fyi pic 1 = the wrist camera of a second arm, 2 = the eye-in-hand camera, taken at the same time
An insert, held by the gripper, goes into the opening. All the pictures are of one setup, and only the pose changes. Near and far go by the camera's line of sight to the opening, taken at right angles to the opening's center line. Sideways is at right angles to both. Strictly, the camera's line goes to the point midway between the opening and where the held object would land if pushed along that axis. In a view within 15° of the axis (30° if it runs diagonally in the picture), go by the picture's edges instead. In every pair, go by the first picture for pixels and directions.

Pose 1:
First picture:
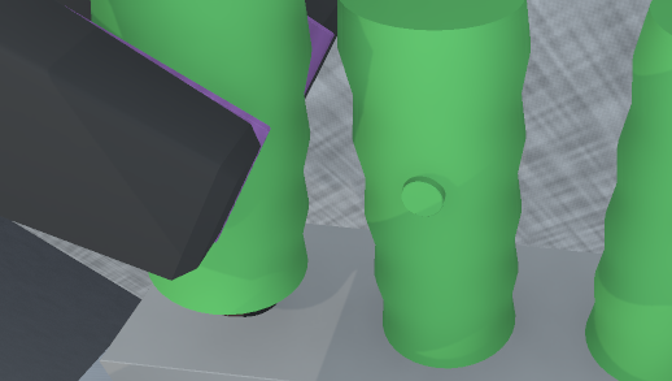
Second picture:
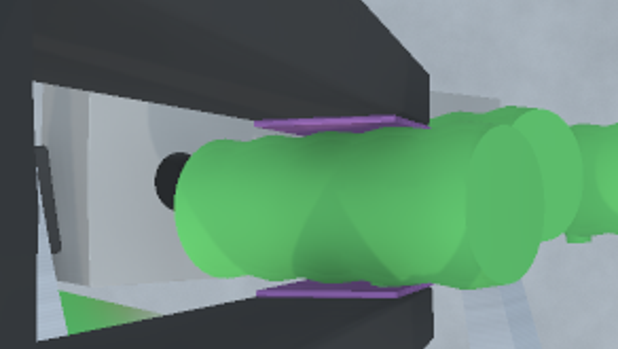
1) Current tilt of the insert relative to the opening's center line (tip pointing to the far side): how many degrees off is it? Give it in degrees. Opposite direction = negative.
7
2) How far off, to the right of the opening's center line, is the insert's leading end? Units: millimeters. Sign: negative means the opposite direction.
-2.3
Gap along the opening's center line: 3.2 mm

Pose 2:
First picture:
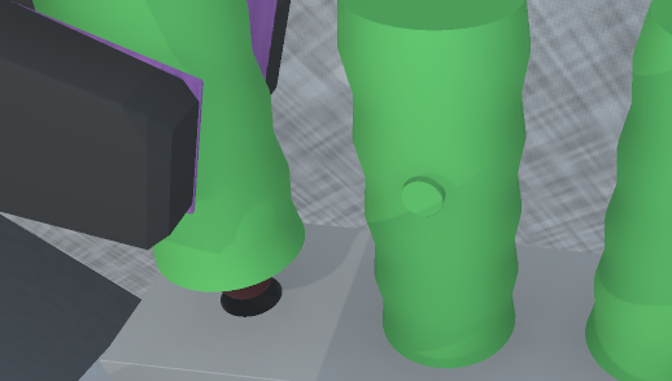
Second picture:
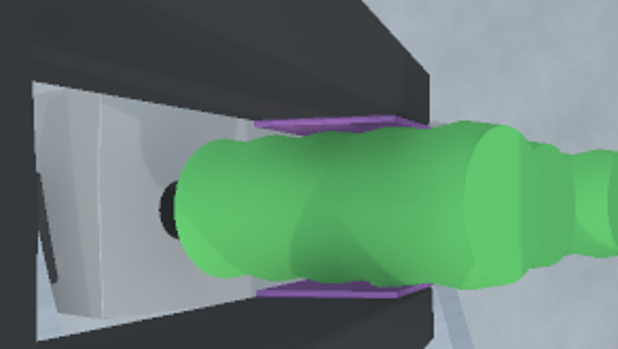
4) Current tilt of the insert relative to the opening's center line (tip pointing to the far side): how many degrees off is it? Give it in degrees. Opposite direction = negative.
0
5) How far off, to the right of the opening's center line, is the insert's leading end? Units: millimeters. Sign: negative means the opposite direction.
0.0
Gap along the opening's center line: 2.3 mm
